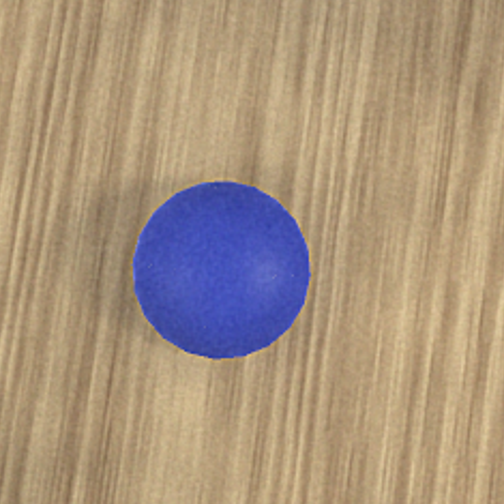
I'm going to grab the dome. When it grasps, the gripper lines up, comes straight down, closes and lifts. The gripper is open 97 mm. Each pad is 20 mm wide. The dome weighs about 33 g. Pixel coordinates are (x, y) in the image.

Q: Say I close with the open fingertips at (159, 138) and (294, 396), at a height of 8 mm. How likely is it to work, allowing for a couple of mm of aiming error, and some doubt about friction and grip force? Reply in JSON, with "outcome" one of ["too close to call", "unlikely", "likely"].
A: {"outcome": "likely"}
